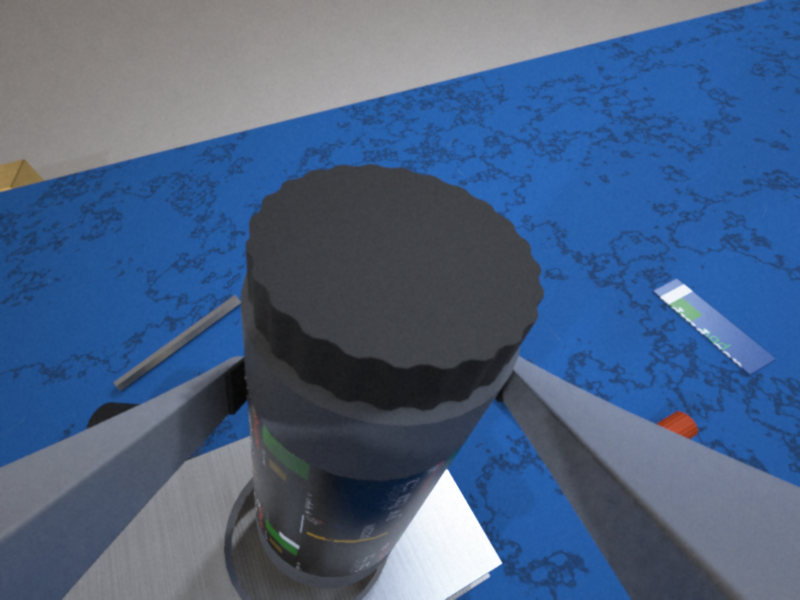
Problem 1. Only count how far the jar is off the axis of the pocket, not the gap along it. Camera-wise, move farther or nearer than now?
Nearer
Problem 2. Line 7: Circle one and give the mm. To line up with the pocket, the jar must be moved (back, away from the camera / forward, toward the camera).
Forward, toward the camera, 4.3 mm
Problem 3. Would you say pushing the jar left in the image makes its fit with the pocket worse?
No
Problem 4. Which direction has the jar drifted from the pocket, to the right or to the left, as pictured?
It has drifted to the right.
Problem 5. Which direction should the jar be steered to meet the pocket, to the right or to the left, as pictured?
It should be steered to the left.
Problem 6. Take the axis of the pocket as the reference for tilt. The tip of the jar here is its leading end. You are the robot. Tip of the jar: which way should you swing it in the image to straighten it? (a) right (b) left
a
